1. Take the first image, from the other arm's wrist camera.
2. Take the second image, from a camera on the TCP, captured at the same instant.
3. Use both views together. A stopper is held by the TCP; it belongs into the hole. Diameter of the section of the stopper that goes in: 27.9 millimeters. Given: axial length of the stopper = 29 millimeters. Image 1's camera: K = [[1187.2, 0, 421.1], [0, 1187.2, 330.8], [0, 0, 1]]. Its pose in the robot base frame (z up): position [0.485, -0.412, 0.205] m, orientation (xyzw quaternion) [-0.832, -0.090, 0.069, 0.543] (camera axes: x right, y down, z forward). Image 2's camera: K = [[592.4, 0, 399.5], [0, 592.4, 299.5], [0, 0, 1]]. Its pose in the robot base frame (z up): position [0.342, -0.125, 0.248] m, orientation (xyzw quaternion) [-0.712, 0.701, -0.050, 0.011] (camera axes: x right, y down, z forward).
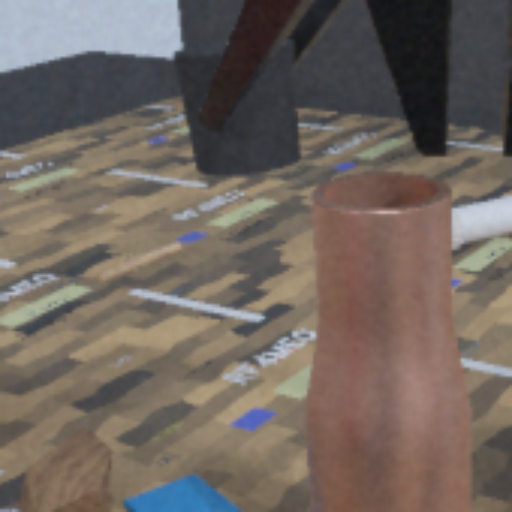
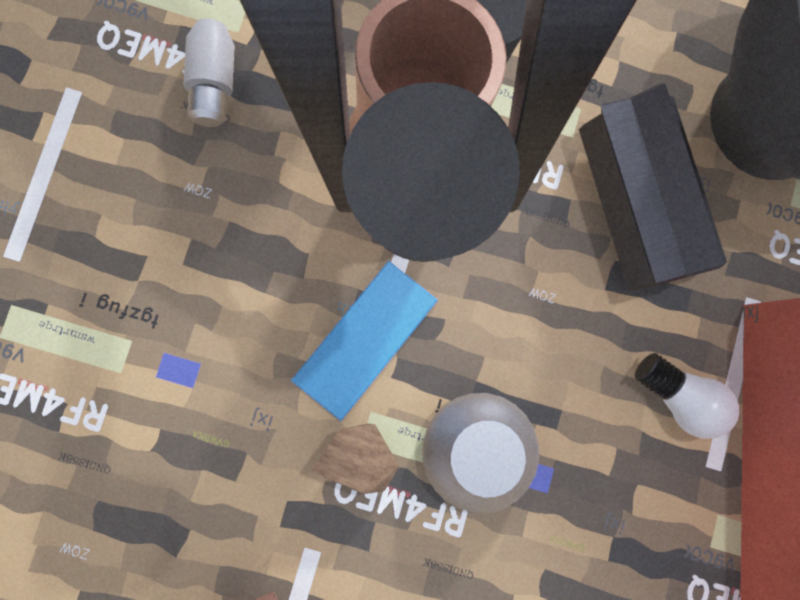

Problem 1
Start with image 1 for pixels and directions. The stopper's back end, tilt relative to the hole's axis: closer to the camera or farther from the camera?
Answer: farther
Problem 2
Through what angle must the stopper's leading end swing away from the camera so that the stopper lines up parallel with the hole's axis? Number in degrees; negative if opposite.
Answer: 4.5
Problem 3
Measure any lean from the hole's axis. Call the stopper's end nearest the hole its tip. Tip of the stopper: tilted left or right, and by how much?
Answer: Right by 3.6°
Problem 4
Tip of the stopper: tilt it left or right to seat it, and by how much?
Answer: Left by 3.6°
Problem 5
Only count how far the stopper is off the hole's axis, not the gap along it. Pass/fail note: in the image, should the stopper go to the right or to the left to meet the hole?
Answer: To the right
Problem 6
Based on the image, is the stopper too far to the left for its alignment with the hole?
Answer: Yes
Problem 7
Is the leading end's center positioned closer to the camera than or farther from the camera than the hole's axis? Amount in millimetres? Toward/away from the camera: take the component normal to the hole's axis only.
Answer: 12.9 mm farther
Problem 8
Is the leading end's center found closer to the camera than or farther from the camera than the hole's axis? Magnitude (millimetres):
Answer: 12.9 mm farther
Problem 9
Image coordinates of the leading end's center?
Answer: [249, 163]
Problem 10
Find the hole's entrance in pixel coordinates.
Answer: [381, 190]
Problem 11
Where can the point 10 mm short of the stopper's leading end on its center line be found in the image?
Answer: [243, 124]
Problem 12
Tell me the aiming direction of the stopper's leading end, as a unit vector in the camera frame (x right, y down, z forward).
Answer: [0.09, 0.94, 0.33]
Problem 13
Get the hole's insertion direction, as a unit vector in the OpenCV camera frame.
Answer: [0.02, 0.92, 0.40]
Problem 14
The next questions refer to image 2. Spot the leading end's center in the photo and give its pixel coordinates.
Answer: [423, 200]
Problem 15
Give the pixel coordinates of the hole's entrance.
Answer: [431, 55]
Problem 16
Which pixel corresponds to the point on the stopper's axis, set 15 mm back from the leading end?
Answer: [427, 187]
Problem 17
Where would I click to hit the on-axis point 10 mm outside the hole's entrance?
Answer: [436, 32]
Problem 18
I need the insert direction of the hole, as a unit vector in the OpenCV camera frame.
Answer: [-0.06, 0.09, 0.99]
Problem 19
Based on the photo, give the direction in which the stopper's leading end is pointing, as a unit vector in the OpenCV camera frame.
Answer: [0.00, 0.00, 1.00]
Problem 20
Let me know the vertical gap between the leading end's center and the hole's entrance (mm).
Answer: 4.8
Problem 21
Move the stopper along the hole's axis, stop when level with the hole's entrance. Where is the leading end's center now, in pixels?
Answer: [421, 206]
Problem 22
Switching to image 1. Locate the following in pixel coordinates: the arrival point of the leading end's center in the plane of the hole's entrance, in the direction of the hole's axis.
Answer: [250, 181]
